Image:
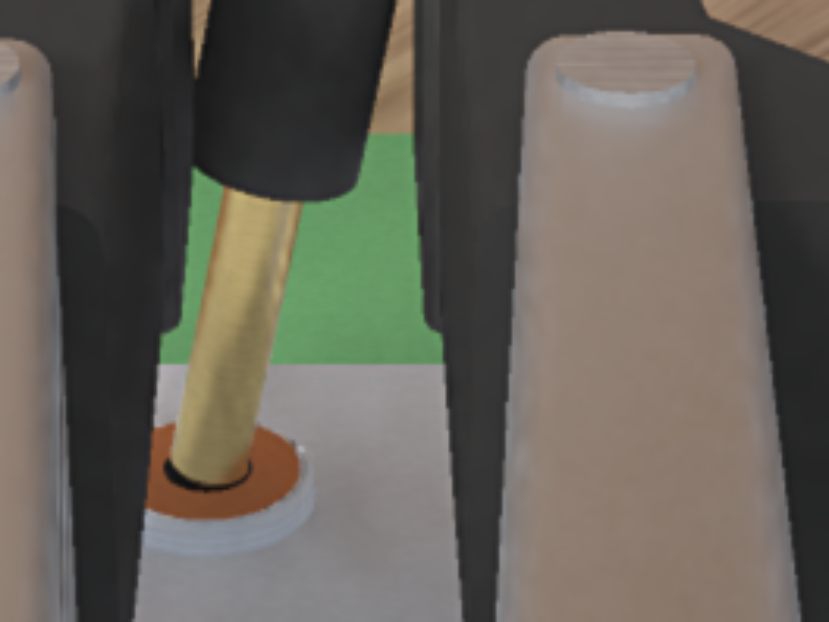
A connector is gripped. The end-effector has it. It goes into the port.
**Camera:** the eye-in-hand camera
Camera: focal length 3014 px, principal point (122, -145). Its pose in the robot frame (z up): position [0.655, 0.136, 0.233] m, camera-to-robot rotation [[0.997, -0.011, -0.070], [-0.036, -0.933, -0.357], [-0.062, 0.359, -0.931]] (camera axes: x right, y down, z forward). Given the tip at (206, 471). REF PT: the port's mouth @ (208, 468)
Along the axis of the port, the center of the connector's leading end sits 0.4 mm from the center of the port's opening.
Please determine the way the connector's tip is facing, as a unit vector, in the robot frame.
[-0.20, -0.98, 0.02]
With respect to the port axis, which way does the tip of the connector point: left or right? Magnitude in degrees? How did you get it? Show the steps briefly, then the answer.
Tip at (206, 471)
20 mm back along its center line: (278, 123)
If it were straight, that would be at (196, 119)
The difference has a component of 82.0 px right
At about 20.5 px/mm, that's 82.0 / 20.5 = 4.0 mm
Its tail end leans asin(4.0 / 20) = 12° that way, so its tip points left
Answer: left, 12°
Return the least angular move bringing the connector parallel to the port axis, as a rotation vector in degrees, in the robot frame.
[1, 0, 12]
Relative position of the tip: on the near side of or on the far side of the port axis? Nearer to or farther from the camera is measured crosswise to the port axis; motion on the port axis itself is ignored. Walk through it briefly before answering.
Tip at (206, 471), port at (208, 468)
Gap along the axis ≈ 0.4 mm
Pushed straight in, it lands at (206, 479)
Its miss has a component of 10.7 px to the near side
Scale that way ≈ 10.7 px/mm
Offset = 10.7 / 10.7 = 1.0 mm
Answer: near side
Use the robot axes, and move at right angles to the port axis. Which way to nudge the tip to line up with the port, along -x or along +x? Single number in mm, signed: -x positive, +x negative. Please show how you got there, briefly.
Move right ≈ 0.1 mm, along [1.00, 0.00, -0.05]
Move to the far side ≈ 1.0 mm, along [-0.05, 0.00, -1.00]
x: 0.1 × 1.0 + 1.0 × -0.05 = 0.0 mm
Answer: 0.0
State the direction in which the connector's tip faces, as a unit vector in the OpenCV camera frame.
[-0.17, 0.92, 0.35]
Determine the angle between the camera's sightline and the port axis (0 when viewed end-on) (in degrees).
58°
